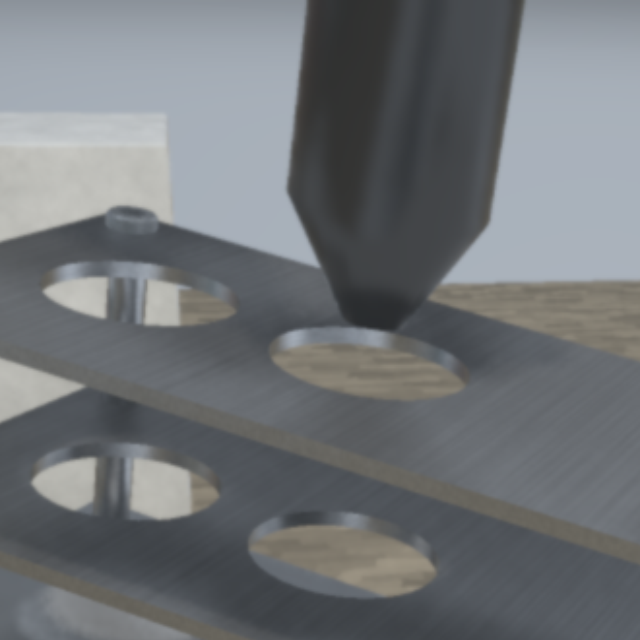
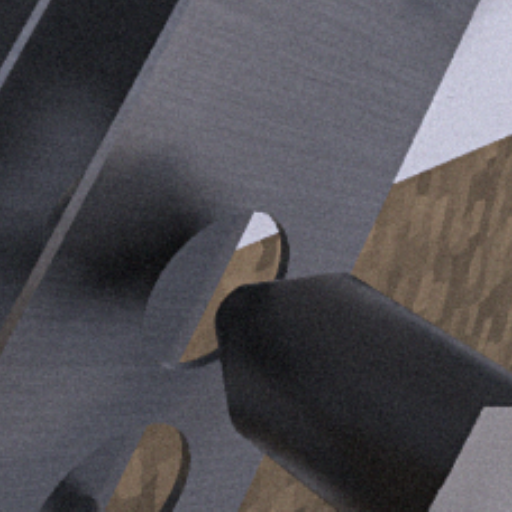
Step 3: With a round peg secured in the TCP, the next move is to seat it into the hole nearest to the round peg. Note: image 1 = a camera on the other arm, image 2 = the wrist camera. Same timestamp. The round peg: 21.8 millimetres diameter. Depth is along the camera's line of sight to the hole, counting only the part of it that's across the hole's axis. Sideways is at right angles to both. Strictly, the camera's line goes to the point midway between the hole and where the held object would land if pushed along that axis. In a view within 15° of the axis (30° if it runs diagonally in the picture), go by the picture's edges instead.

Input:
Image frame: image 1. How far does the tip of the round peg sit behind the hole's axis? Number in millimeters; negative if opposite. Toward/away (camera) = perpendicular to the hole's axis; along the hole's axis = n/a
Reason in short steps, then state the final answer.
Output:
Image 1: tip at (373, 319), hole at (370, 361)
Image 2: tip at (237, 309), hole at (221, 289)
Let g be the gap along the axis, d the offset away from image 1's camera, and s the offset to the right in image 1
s ≈ -0.3 mm
In image 1 it looks 4.7 mm out along the axis: 0.94 g + 0.33 d = 4.7
In image 2 it looks 3.3 mm out along the axis: 0.75 g - 0.48 d - 0.45 s = 3.3
Solving: g = 4.7 mm, d = 0.8 mm
=> 0.8
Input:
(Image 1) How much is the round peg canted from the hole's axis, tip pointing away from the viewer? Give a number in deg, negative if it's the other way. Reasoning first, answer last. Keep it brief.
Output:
Tip at (373, 319)
30 mm back along its center line: (410, 44)
If it were straight, that would be at (410, 44)
The difference has a component of 0.0 px away from the viewer
At about 1.53 px/mm, that's 0.0 / 1.53 = 0.0 mm
Its back end leans asin(0.0 / 30) = 0° that way
=> 0
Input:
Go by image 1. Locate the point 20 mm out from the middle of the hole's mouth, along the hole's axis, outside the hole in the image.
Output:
(394, 185)
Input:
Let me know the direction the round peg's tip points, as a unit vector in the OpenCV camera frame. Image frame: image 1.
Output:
[-0.19, 0.90, 0.40]
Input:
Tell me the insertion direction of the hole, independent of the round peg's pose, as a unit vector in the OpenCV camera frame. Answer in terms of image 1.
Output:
[-0.19, 0.90, 0.40]
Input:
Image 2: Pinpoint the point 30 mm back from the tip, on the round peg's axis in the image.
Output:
(400, 422)
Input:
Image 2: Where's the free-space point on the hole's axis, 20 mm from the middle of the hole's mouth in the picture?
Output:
(321, 358)
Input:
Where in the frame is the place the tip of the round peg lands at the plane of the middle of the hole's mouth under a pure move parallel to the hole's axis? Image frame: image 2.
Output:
(215, 294)
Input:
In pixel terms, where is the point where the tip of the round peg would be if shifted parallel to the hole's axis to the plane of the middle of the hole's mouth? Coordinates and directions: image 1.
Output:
(368, 359)
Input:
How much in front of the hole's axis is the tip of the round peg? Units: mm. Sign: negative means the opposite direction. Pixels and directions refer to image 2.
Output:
0.4
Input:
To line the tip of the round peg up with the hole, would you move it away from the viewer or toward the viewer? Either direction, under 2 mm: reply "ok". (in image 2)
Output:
ok
